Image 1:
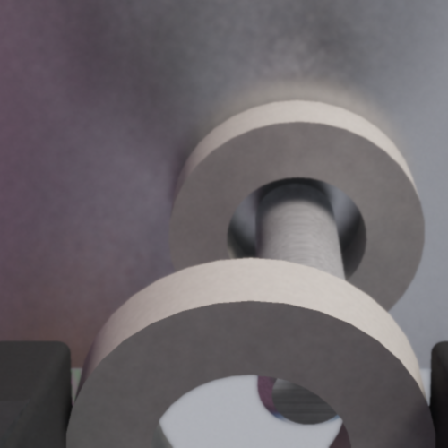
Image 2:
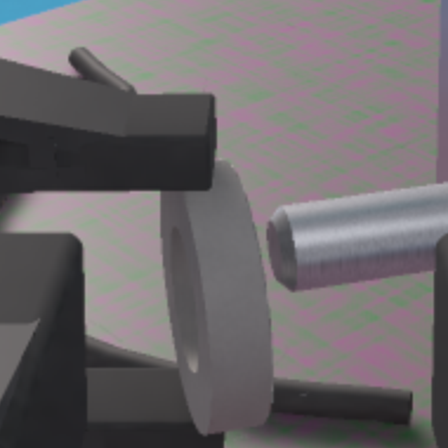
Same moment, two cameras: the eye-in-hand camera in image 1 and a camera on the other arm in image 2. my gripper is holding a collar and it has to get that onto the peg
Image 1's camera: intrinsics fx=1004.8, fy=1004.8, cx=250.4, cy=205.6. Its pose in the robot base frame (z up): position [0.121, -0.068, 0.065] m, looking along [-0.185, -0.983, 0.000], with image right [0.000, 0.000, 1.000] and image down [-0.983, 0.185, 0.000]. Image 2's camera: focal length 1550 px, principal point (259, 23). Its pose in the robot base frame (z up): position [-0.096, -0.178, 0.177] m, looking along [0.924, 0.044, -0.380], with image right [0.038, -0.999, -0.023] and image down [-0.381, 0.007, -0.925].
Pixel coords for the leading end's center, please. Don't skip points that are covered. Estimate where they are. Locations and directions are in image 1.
(250, 406)
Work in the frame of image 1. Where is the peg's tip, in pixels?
(309, 394)
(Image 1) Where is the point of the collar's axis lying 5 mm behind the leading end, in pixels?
(250, 438)
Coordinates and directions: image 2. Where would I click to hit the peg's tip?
(274, 250)
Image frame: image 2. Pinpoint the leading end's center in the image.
(242, 290)
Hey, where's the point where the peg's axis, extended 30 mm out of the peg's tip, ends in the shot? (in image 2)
(47, 284)
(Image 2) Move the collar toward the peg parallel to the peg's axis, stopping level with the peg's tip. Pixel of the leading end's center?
(272, 285)
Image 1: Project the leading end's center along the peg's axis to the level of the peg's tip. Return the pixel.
(250, 382)
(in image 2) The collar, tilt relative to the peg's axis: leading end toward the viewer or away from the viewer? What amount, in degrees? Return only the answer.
0 degrees
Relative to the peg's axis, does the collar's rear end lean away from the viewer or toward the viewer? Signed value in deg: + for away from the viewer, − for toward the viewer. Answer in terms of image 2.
0
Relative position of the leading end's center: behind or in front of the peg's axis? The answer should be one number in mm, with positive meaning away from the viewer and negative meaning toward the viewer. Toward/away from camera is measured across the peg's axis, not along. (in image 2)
5
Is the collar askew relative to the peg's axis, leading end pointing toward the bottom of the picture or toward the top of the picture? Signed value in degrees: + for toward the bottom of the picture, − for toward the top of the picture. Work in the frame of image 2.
0
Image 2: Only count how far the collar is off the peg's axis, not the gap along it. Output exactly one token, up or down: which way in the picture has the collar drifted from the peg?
down
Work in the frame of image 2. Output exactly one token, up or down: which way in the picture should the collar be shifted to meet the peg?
up
